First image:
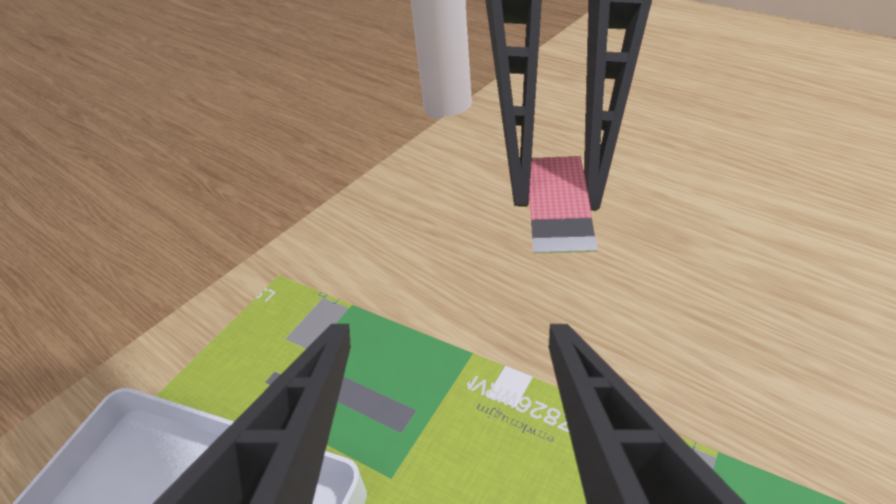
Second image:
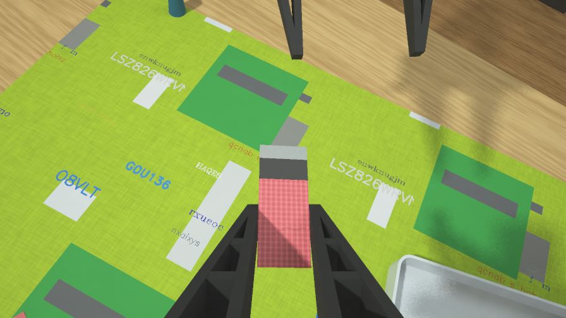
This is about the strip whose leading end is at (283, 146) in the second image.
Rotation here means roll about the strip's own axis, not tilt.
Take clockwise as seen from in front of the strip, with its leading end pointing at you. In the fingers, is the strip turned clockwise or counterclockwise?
Counterclockwise

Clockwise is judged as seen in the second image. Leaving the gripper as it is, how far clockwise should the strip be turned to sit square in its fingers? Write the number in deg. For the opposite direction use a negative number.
-6.6
